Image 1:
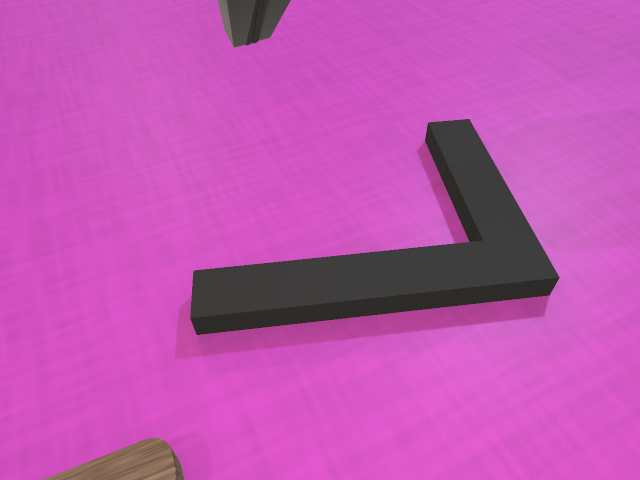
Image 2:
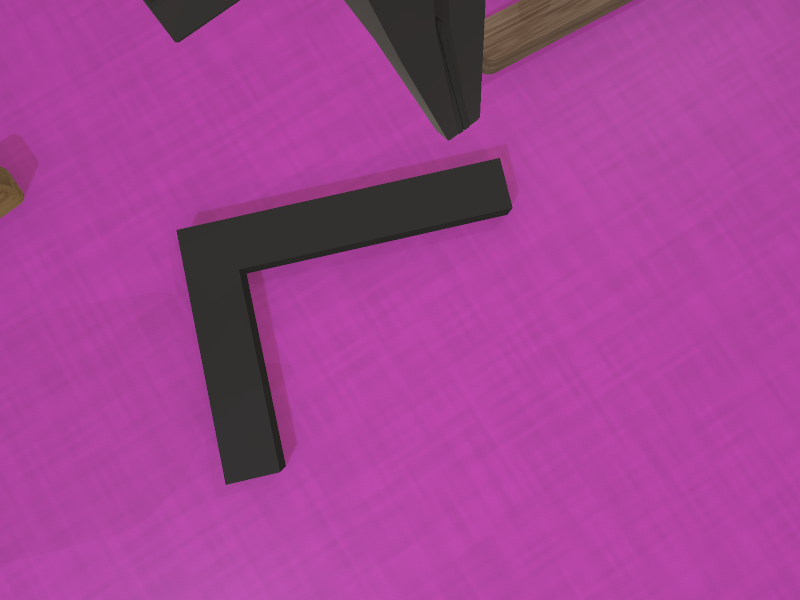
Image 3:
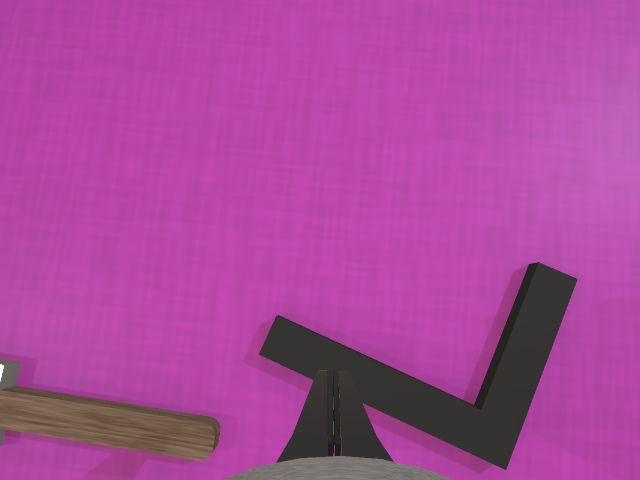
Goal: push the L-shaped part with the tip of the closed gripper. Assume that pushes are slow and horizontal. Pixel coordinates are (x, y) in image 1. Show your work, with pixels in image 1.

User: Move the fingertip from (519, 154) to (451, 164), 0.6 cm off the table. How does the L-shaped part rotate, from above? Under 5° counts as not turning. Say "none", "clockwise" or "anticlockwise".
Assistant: Center of mass: (414, 240)
Looking along the push, its line passes 4.3 cm right of the center of mass.
Pushing on the right turns it counterclockwise.
Answer: anticlockwise
